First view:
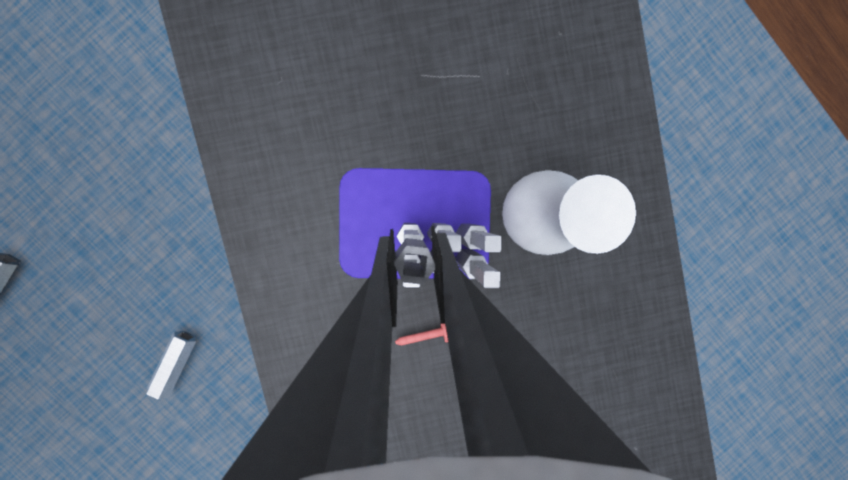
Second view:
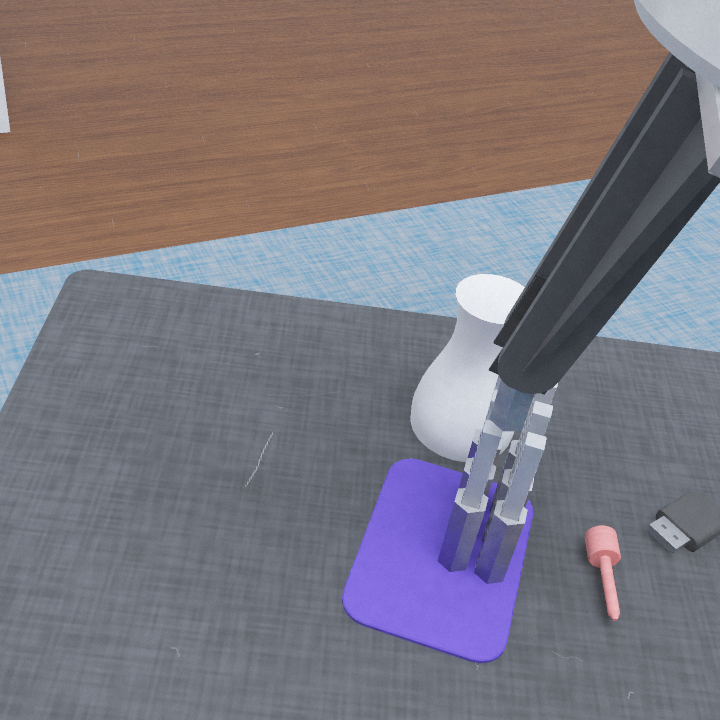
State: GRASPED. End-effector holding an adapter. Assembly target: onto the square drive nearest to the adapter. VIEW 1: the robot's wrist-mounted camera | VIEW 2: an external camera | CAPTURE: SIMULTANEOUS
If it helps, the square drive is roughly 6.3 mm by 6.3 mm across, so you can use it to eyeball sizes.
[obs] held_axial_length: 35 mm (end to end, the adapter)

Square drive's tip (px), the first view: [412, 242]
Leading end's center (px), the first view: [412, 253]
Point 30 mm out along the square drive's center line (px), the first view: [414, 250]
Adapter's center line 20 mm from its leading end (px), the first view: [413, 259]
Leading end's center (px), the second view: [507, 419]
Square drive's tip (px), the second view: [493, 428]
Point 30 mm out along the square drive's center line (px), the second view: [514, 360]
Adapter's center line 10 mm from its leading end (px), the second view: [515, 397]
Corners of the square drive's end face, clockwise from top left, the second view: [486, 419], [504, 424], [501, 437], [482, 431]
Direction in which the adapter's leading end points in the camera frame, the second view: [-0.12, 0.75, 0.65]
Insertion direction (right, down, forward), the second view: [-0.12, 0.75, 0.65]
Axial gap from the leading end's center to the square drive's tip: 6 mm
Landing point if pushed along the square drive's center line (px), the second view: [504, 431]
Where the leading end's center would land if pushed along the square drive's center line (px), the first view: [412, 251]
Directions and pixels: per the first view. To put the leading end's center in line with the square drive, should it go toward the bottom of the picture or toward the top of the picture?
Up
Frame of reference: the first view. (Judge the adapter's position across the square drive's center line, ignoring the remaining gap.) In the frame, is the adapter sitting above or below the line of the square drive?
Below
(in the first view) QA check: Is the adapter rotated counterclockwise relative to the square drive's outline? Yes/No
No
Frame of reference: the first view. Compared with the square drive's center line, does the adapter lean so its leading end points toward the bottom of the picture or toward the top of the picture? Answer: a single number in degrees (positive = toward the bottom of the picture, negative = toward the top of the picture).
0
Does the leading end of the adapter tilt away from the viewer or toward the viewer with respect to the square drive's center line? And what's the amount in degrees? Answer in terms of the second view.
0°
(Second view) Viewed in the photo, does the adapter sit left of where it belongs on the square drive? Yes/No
No
